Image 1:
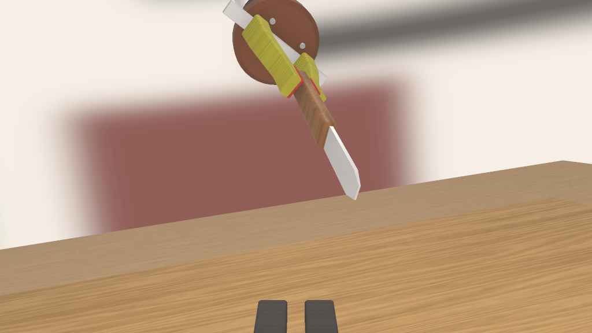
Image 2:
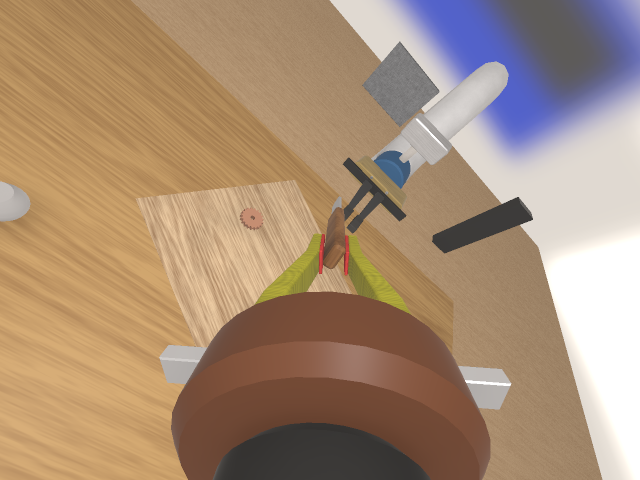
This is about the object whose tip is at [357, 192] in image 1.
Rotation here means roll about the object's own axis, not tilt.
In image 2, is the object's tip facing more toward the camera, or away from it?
away

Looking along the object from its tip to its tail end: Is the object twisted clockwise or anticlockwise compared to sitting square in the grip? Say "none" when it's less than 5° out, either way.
anticlockwise

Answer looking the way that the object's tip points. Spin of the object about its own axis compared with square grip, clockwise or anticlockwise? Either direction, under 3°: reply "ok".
clockwise

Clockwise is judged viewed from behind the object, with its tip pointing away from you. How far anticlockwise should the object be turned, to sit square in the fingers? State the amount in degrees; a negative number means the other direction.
+29

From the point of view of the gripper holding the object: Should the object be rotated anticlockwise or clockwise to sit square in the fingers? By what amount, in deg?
29° anticlockwise
